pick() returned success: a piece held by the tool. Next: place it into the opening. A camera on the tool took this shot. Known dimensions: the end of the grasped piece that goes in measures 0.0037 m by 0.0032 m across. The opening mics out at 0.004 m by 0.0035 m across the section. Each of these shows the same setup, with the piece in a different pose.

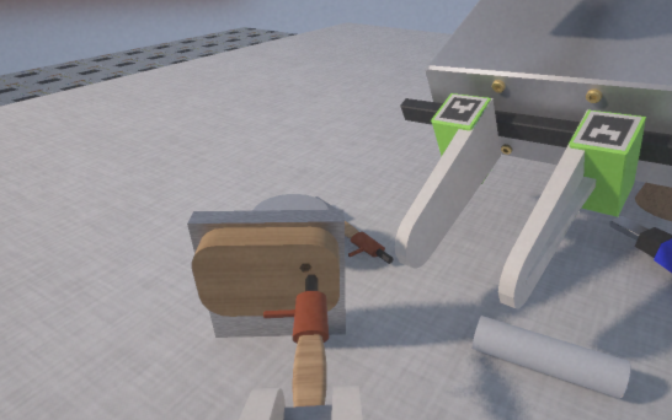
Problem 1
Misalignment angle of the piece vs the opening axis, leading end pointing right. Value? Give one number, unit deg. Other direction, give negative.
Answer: -2
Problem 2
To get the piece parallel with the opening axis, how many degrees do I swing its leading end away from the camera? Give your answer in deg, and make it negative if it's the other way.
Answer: -1
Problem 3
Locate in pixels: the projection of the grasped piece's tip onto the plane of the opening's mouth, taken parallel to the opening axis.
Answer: (312, 264)

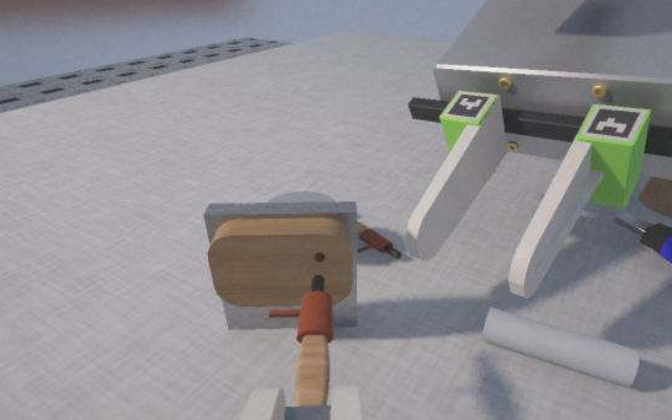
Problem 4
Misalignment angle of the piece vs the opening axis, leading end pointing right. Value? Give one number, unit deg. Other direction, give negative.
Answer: 0
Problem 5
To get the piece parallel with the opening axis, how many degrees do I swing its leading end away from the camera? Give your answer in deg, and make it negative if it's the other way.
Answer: 0
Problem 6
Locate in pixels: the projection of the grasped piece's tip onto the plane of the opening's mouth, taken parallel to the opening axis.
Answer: (319, 257)

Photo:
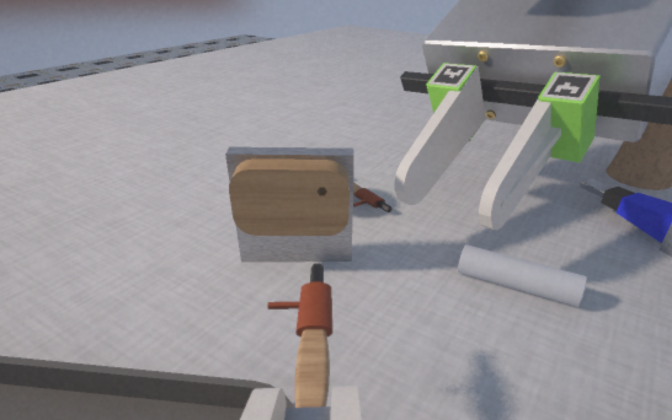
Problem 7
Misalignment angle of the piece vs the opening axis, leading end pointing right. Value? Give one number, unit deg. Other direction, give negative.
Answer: -1
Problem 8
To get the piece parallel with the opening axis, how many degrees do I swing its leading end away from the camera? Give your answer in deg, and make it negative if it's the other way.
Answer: 6
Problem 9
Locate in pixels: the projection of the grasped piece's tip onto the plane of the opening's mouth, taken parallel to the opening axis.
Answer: (322, 191)

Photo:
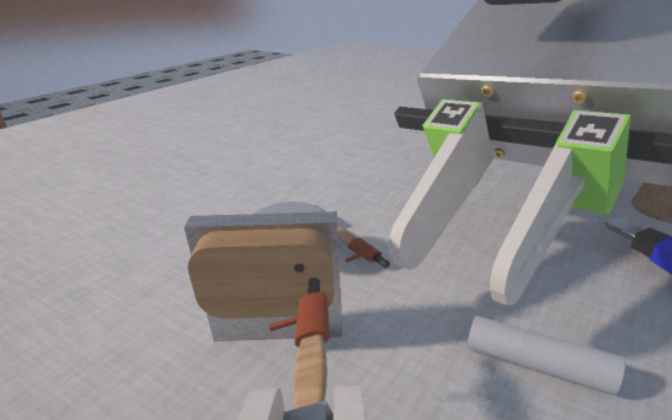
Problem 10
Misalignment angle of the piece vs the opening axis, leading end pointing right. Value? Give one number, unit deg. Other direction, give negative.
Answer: -1
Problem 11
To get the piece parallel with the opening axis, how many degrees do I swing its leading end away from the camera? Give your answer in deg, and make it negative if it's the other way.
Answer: 0
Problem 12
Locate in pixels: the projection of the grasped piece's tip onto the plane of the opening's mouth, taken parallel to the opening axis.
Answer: (315, 263)

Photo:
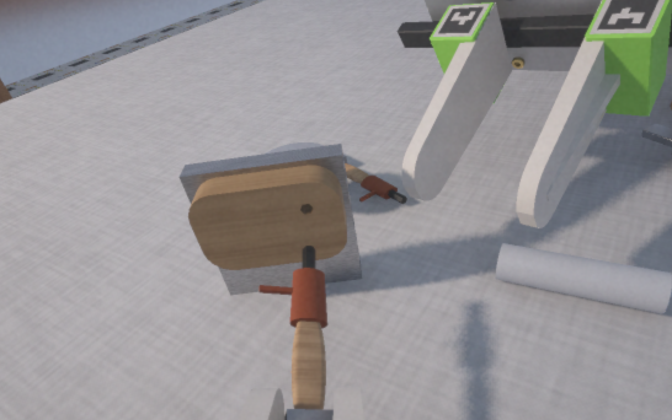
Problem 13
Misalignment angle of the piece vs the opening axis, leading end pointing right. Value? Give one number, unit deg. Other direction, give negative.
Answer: -2
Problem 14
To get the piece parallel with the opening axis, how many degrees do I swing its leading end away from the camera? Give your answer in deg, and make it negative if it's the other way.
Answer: 9
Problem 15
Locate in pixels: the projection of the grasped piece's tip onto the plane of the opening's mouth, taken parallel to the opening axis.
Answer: (310, 223)

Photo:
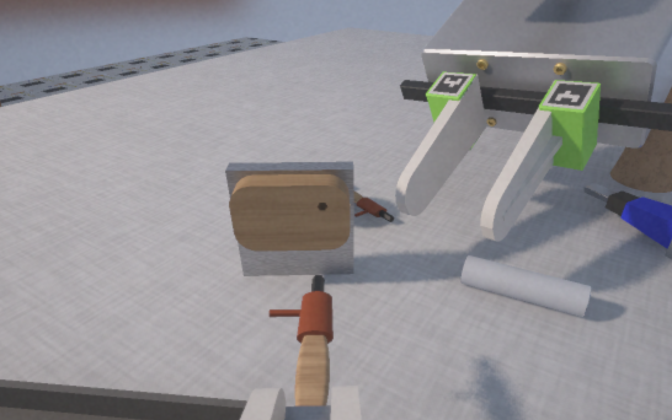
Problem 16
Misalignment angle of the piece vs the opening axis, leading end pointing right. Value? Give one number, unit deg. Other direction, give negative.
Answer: 0
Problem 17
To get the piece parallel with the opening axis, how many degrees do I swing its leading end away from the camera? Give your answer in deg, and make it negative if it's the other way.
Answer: 0
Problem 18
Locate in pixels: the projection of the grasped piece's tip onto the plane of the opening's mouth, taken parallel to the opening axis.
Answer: (322, 206)

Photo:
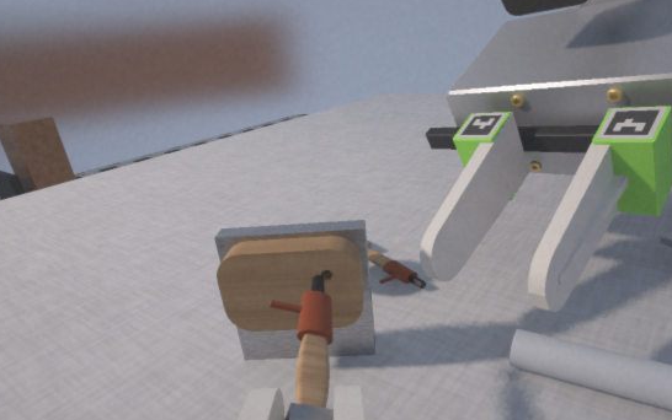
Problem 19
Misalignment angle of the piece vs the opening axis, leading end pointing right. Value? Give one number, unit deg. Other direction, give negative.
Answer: -6
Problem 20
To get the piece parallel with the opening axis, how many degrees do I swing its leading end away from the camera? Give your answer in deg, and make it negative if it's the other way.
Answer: 7
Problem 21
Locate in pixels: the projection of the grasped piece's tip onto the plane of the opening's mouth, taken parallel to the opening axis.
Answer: (320, 269)
